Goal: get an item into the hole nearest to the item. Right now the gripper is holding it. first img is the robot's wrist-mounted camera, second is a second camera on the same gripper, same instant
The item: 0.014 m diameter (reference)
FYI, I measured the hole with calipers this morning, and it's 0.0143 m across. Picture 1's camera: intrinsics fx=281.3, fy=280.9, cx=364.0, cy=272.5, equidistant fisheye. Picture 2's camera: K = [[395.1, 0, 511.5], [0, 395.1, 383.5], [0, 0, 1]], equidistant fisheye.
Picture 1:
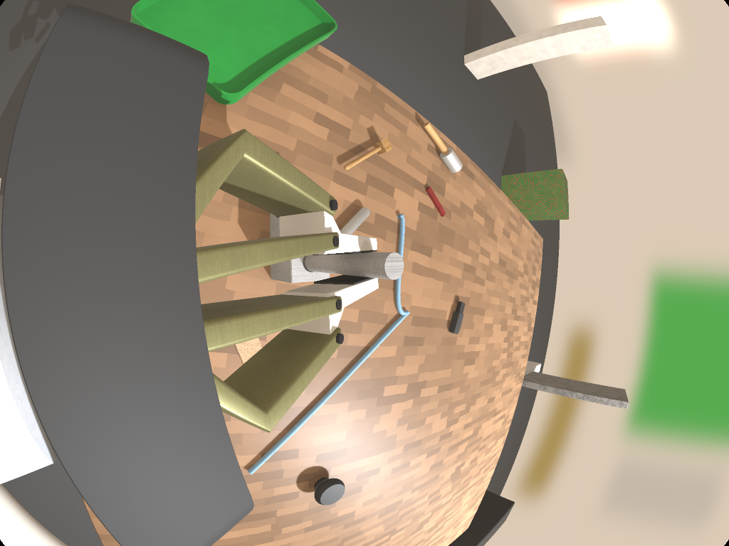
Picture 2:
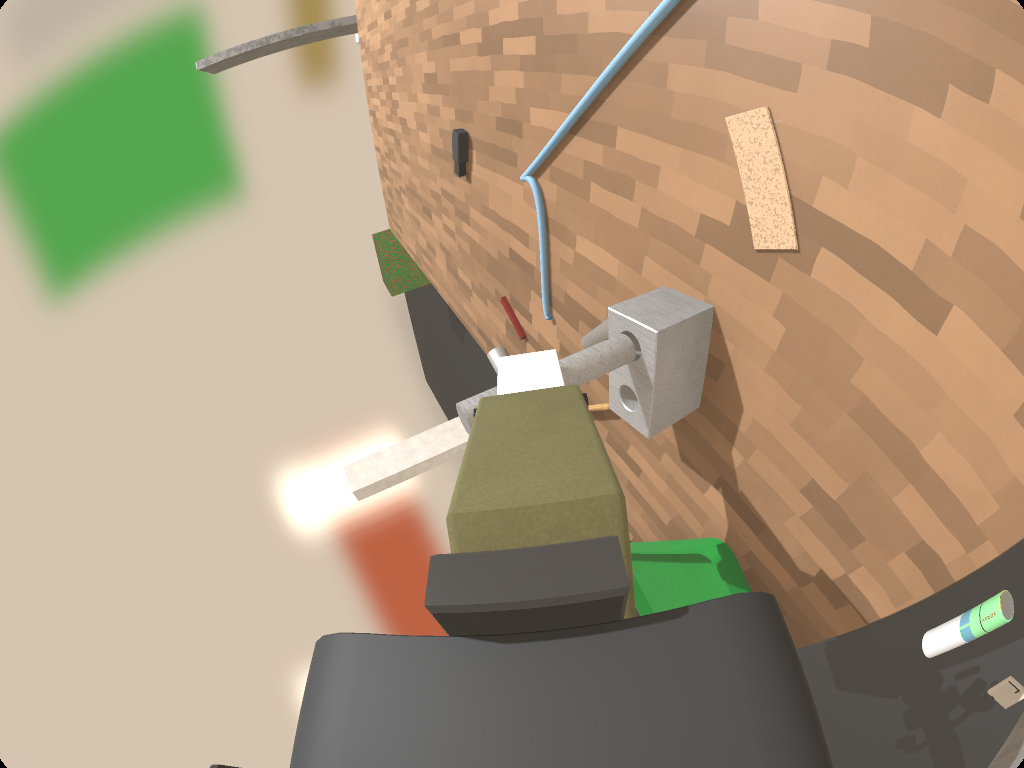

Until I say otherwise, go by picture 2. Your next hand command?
It's lined up and straight, so slide it straight in.
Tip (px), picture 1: x=313, y=262
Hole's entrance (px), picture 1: x=311, y=262
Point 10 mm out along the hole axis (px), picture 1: x=318, y=262
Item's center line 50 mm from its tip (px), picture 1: x=354, y=264
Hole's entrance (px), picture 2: x=629, y=346
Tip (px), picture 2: x=625, y=348
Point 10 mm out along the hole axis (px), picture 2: x=614, y=353
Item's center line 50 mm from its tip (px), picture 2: x=536, y=387
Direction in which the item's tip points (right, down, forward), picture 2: [0.87, -0.37, 0.32]
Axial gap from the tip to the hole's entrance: 2.7 mm
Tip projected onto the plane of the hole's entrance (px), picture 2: x=629, y=346
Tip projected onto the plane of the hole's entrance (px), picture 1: x=311, y=262
